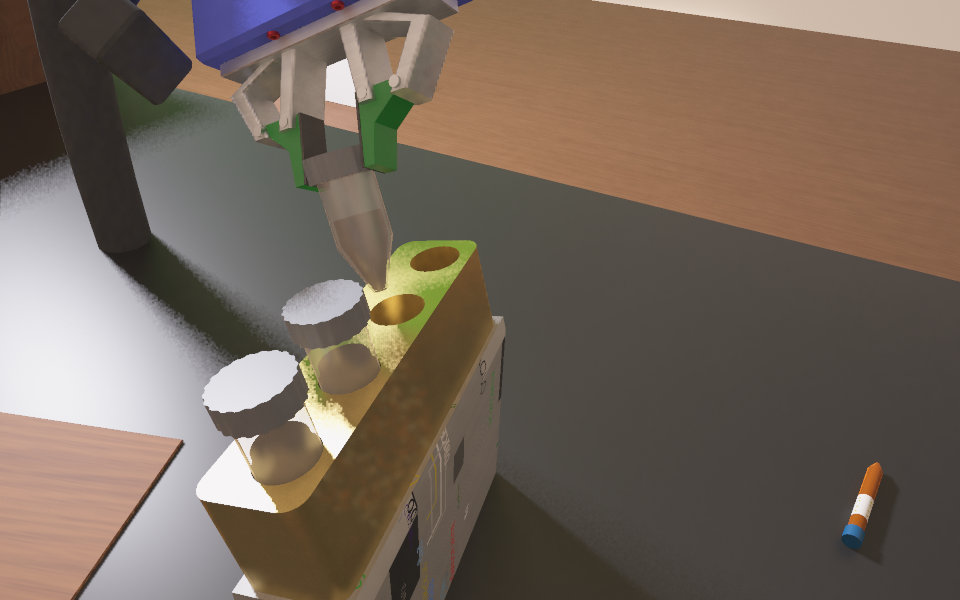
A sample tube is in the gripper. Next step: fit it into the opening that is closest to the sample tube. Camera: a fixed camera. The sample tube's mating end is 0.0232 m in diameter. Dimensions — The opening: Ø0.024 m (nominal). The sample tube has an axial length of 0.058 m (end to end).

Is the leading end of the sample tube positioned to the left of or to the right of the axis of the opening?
Left
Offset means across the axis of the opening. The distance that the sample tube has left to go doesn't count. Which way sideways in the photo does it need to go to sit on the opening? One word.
right
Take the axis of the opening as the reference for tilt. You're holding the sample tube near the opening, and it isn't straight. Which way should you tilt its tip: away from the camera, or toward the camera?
away
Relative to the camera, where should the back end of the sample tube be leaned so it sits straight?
Toward the camera
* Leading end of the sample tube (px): (380, 290)
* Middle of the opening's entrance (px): (397, 309)
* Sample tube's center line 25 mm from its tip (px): (362, 232)
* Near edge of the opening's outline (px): (401, 323)
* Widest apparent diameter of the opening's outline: 57 px
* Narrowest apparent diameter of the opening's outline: 28 px
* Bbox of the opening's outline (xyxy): [369, 293, 424, 325]
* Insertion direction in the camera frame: [0.19, 0.83, 0.52]
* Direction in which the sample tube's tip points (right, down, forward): [0.26, 0.94, 0.20]
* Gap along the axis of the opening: 10.8 mm
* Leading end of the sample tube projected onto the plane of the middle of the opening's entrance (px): (387, 312)
